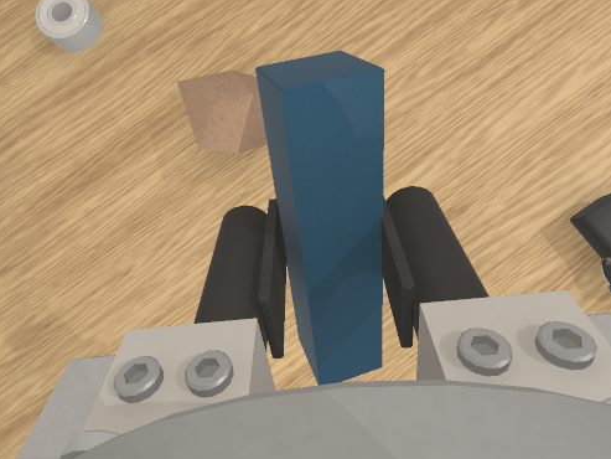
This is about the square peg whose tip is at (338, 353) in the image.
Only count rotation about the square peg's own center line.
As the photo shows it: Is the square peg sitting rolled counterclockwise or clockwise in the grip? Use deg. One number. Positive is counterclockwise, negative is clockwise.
18

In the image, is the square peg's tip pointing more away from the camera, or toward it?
away

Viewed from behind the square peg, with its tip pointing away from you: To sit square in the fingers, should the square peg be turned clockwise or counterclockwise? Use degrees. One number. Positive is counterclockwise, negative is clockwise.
-18
